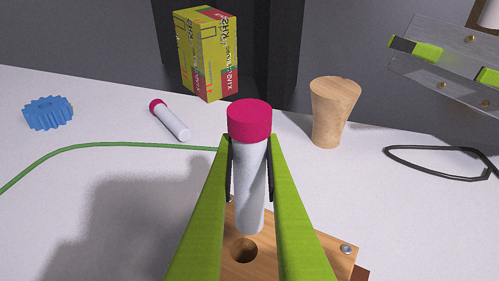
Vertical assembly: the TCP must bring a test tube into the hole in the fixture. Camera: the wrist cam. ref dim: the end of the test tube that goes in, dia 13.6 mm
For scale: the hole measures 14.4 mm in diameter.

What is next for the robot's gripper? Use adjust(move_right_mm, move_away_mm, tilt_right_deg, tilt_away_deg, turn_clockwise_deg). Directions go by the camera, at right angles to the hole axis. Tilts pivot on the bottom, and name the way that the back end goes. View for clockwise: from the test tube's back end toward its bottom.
adjust(-3.0, -2.3, 0, 0, 0)
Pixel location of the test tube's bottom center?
[249, 224]
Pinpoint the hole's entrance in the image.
[243, 250]
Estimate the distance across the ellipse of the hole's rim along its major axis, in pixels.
28 px
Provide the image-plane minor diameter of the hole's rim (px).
25 px
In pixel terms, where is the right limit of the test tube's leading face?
[262, 224]
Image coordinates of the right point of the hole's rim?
[257, 250]
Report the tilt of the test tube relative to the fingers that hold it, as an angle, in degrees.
90°
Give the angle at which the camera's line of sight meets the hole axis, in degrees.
33°
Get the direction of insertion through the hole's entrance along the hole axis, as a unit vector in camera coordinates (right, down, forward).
[0.00, 0.79, 0.61]
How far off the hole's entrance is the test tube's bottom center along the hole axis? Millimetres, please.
18 mm
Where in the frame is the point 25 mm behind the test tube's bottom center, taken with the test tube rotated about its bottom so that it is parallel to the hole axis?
[249, 188]
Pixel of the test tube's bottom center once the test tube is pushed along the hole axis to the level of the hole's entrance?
[249, 246]
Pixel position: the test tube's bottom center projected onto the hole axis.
[243, 228]
